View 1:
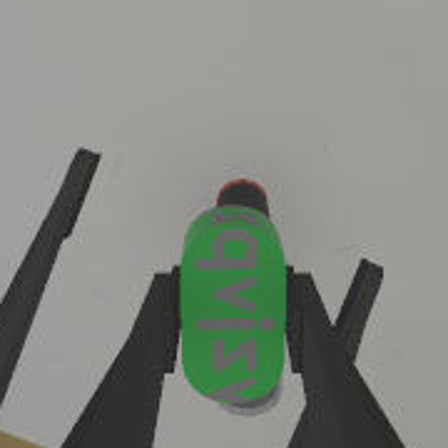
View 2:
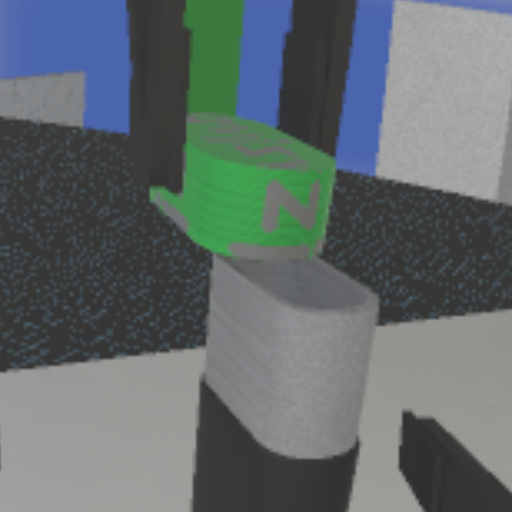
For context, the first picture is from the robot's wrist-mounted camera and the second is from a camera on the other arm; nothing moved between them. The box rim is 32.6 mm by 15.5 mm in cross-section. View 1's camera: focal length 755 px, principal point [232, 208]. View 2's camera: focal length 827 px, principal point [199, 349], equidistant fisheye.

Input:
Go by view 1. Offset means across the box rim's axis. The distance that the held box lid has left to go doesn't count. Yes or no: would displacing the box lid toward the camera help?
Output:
No

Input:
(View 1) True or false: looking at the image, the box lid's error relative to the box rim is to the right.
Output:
False

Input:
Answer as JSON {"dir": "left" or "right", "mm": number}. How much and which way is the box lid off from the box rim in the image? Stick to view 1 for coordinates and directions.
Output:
{"dir": "left", "mm": 3}

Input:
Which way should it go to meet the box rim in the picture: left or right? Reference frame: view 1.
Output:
Right

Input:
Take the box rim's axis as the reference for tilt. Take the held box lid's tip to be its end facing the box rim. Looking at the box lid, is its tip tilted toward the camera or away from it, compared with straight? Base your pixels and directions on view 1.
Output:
toward

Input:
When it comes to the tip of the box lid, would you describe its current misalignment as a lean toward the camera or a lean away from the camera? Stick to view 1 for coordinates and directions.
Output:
Toward

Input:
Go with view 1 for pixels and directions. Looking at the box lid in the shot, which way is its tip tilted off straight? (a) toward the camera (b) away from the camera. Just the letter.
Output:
a
